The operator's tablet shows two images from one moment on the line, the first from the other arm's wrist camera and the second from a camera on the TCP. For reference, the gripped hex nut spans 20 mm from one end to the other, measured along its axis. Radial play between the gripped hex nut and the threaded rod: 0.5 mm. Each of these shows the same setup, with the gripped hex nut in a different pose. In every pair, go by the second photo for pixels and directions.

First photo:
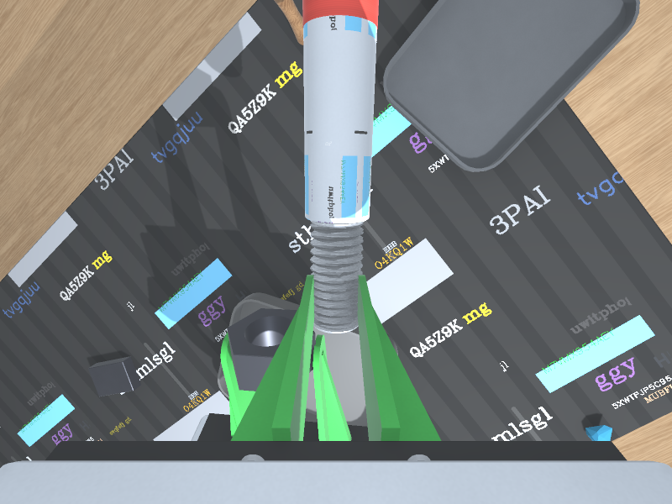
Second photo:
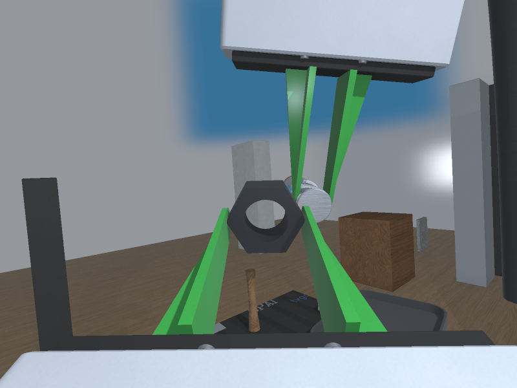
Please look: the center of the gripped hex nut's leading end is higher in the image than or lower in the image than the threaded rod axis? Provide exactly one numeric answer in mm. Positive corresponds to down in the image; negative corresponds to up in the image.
1.7
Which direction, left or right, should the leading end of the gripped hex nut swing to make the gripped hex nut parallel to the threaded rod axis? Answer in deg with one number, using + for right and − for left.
1
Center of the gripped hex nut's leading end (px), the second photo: [265, 210]

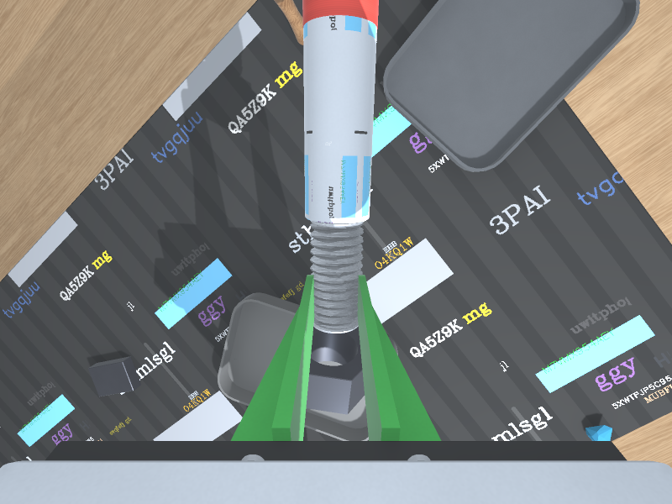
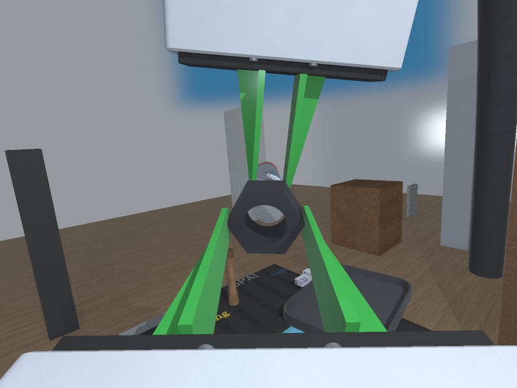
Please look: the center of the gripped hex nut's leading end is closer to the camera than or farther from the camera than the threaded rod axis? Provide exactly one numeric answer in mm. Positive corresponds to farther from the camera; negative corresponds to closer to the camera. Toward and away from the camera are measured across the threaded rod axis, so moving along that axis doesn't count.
-2.7
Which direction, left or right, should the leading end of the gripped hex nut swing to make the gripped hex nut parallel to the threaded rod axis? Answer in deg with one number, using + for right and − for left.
-5
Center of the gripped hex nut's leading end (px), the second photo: [266, 208]

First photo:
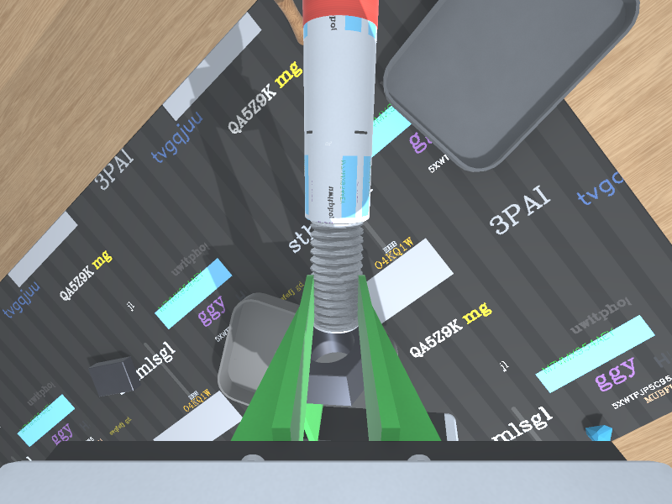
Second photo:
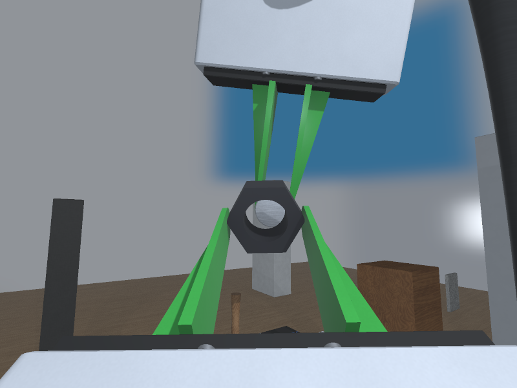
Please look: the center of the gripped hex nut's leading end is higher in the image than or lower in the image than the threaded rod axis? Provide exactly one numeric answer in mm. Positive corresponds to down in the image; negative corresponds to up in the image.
0.0
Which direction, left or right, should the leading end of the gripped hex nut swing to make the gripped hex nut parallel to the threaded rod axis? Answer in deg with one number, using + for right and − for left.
6
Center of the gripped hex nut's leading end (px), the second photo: [265, 210]

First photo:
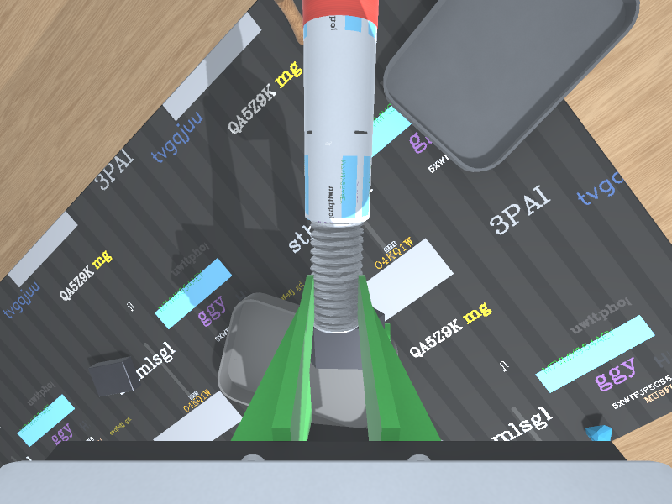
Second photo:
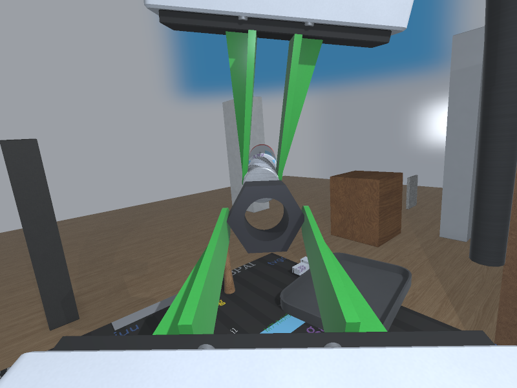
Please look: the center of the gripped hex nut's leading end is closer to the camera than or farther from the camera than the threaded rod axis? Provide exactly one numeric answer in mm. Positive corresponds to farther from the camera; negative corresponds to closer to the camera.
15.7
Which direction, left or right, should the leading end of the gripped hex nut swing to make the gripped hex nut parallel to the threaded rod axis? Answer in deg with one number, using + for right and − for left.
4
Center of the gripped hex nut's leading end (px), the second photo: [264, 210]

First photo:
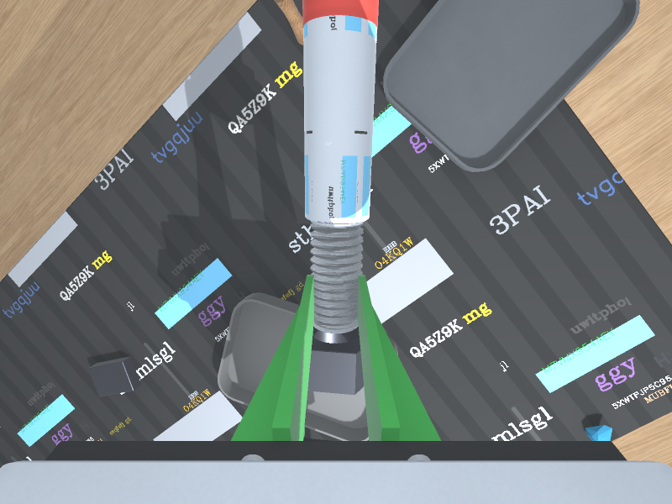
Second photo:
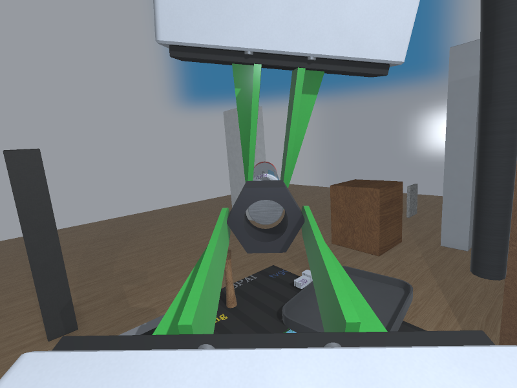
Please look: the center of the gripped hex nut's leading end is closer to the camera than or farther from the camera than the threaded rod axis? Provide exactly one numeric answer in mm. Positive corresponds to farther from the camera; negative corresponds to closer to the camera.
0.0
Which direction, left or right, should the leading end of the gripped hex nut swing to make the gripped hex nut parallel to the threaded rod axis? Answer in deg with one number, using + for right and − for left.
0
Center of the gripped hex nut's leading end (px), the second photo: [265, 210]

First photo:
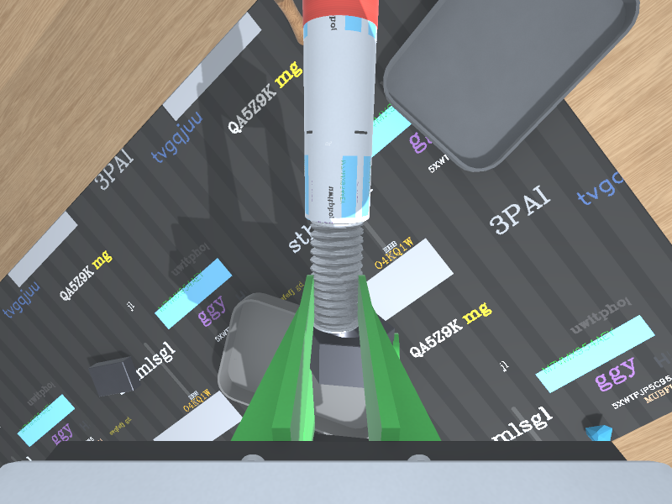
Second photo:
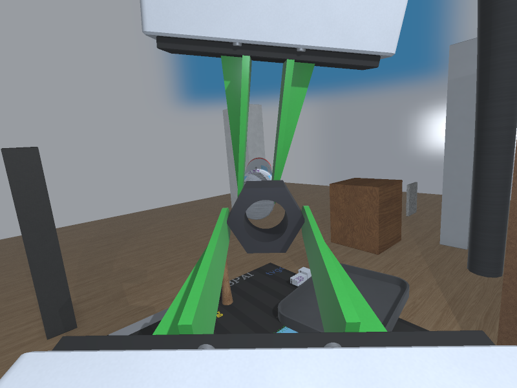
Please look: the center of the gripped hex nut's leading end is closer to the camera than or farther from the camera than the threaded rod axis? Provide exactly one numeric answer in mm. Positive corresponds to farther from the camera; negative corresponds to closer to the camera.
3.7
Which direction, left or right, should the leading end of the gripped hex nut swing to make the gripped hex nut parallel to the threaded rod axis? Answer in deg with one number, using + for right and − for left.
0
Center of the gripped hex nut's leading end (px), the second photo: [265, 210]
